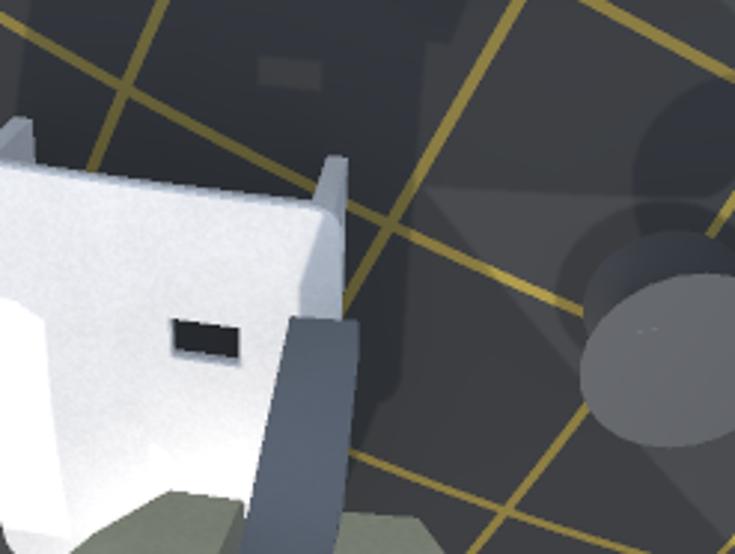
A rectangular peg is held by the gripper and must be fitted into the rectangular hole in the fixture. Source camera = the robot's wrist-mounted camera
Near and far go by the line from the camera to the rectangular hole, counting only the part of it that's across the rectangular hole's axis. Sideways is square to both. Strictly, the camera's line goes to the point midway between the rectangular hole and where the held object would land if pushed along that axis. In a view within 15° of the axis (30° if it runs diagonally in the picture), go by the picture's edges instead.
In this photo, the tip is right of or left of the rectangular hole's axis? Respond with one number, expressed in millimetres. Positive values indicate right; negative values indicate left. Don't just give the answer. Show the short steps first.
Tip at x=324, y=335, rectangular hole at x=205, y=343
Gap along the axis ≈ 2.0 mm
Pushed straight in, it lands at x=326, y=327
Its miss has a component of 111.0 px right
Scale that way ≈ 7.86 px/mm
Offset = 111.0 / 7.86 = 14.1 mm
So: 14.1
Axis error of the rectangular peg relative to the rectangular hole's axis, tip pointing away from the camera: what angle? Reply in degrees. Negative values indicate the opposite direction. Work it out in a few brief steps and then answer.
If it were straight, the rectangular peg would be seen about 36° from end-on
It's seen about 36° from end-on
Its tail end leans 36 - 36 = 0°
So: 0
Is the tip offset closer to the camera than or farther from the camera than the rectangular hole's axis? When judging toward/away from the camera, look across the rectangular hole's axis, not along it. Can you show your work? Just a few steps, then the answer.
Tip at x=324, y=335, rectangular hole at x=205, y=343
Gap along the axis ≈ 2.0 mm
Pushed straight in, it lands at x=326, y=327
Its miss has a component of 54.1 px closer to the camera
Scale that way ≈ 6.14 px/mm
Offset = 54.1 / 6.14 = 8.8 mm
So: Closer
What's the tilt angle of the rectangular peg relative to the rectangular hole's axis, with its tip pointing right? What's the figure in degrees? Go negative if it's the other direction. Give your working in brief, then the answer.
Tip at x=324, y=335
30 mm back along its center line: x=297, y=506
If it were straight, that would be at x=288, y=501
The difference has a component of 10.2 px right
At about 10.19 px/mm, that's 10.2 / 10.19 = 1.0 mm
Its tail end leans asin(1.0 / 30) = 2° that way, so its tip points left
So: -2
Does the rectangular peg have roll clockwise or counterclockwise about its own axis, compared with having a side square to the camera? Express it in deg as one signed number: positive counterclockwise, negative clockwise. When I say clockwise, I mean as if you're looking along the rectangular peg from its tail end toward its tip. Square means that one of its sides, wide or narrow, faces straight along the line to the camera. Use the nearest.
8
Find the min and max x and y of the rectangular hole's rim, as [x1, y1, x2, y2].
[170, 319, 239, 365]
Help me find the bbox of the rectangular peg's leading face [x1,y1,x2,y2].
[290, 316, 358, 355]
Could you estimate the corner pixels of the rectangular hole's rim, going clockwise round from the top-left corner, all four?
x=170, y=319, x=238, y=329, x=239, y=365, x=173, y=356
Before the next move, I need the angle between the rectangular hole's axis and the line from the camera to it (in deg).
38
